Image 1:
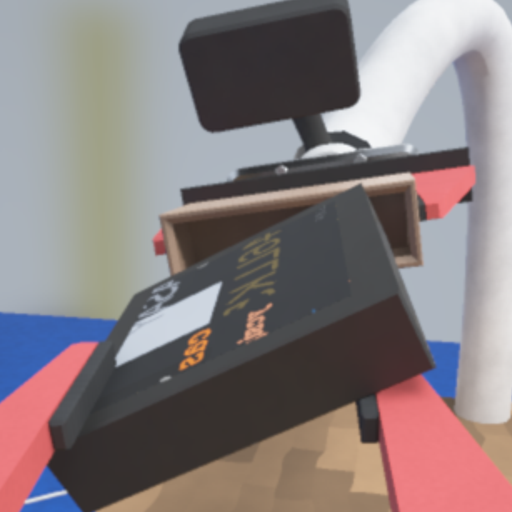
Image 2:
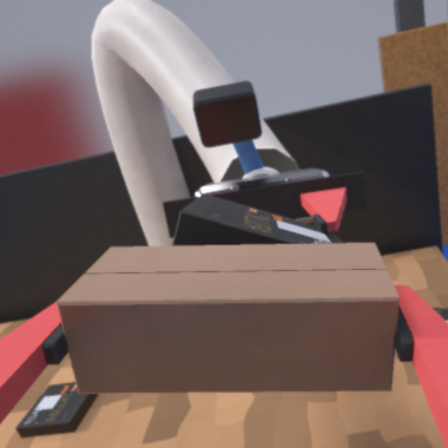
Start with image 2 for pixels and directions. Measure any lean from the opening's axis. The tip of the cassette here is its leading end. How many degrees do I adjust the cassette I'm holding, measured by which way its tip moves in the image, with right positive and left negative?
-2°
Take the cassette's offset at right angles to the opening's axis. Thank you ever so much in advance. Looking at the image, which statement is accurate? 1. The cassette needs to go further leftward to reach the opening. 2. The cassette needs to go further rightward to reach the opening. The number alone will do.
1
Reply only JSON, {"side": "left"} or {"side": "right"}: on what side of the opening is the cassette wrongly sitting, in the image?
{"side": "right"}
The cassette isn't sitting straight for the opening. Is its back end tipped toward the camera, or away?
Away
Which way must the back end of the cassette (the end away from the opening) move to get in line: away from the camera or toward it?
Toward it
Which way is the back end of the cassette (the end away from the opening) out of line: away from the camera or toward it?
Away from the camera
